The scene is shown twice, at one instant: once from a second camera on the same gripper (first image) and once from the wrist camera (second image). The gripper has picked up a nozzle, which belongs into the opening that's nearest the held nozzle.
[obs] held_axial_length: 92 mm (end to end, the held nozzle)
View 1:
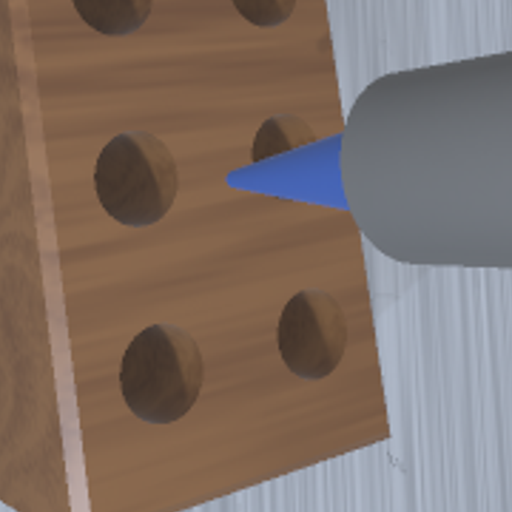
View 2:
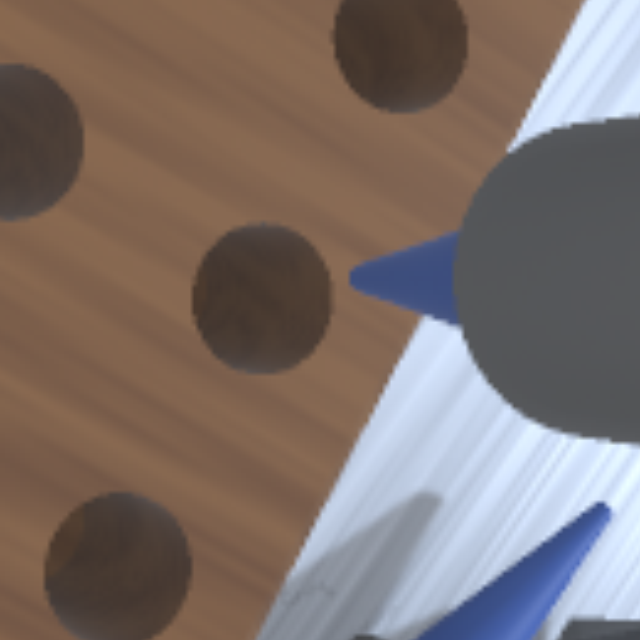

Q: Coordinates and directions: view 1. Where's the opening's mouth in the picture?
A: [137, 178]
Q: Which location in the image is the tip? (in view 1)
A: [233, 179]
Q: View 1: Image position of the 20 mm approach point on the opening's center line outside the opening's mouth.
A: [219, 170]
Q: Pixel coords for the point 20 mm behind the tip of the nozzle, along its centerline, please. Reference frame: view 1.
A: [347, 171]
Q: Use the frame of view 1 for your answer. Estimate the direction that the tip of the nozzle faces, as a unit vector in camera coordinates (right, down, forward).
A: [-0.50, 0.12, 0.85]
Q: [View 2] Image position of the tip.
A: [361, 278]
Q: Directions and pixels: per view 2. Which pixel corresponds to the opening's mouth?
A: [263, 298]
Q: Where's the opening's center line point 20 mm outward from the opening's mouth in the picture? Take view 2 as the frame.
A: [377, 307]
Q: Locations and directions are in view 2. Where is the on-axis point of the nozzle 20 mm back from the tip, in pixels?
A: [509, 279]
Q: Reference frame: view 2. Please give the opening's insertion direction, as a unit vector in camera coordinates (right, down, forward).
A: [-0.23, 0.02, 0.97]
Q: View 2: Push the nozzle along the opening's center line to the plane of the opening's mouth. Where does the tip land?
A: [250, 273]
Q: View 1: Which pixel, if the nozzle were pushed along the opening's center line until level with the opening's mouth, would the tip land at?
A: [151, 186]
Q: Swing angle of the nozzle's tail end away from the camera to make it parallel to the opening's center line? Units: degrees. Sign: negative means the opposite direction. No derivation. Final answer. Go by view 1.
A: -1
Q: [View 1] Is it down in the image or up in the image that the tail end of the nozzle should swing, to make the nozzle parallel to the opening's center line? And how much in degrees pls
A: 0 deg
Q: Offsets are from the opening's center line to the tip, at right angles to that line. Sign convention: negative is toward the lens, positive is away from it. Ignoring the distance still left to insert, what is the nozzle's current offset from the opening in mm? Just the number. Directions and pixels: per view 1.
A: 2
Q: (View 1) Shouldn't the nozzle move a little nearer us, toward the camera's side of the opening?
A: Yes
